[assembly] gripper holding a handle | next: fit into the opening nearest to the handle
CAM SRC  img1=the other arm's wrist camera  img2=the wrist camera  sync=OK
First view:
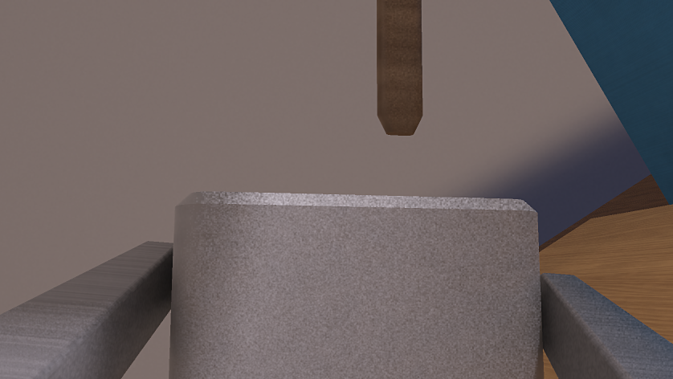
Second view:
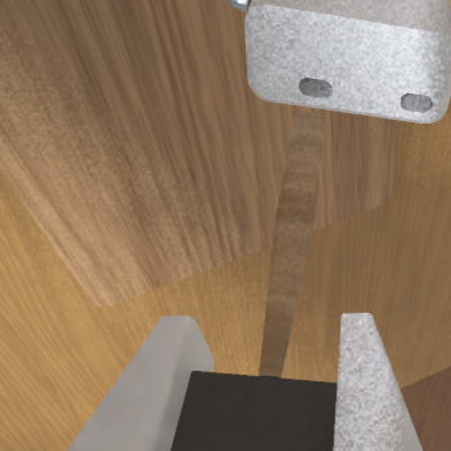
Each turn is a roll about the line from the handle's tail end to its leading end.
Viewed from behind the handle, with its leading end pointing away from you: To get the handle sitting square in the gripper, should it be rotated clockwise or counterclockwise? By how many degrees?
counterclockwise, 10°

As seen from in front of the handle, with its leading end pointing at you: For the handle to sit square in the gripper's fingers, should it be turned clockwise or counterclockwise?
clockwise

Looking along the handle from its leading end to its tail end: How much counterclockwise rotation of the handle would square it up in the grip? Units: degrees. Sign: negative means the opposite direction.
-10

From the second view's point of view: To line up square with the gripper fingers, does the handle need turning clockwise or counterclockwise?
counterclockwise
